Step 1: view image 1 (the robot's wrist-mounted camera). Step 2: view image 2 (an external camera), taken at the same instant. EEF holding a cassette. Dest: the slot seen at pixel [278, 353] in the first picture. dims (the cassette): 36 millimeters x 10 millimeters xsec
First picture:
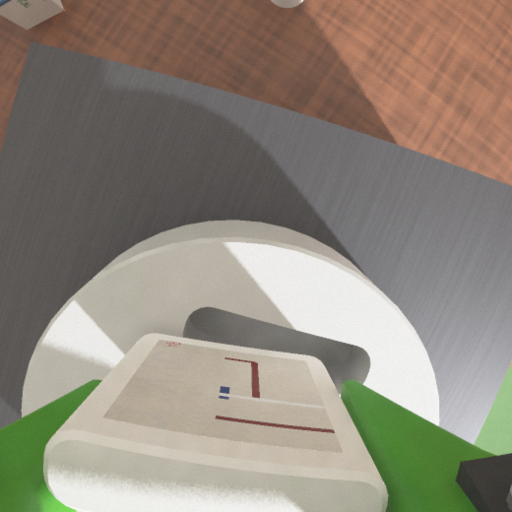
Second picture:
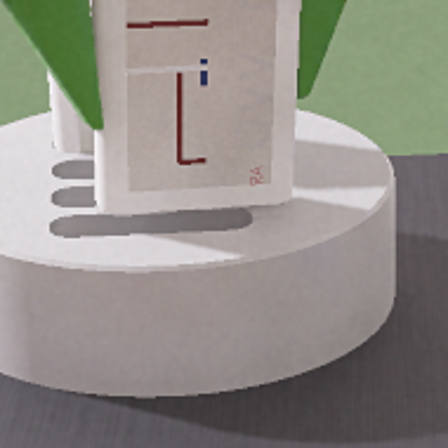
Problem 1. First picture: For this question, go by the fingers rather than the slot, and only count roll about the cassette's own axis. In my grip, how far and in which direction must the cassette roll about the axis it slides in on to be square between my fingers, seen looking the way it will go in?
8° counterclockwise

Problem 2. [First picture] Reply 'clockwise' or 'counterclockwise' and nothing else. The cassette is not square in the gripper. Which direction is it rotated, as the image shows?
clockwise

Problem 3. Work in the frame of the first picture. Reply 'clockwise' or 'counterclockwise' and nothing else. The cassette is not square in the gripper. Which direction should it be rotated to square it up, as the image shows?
counterclockwise

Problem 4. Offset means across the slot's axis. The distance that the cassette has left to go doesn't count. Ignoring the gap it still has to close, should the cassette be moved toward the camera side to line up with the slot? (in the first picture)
Yes

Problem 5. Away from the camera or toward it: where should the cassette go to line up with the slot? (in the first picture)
Toward it

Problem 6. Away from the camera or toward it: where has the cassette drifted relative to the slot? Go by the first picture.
Away from it

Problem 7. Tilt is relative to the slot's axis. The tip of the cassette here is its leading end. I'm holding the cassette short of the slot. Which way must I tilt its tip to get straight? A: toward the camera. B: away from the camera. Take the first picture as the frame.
A

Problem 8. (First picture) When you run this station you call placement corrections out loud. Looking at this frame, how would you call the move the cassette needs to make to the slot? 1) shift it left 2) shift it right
2

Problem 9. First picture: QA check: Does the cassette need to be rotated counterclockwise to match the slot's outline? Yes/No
No
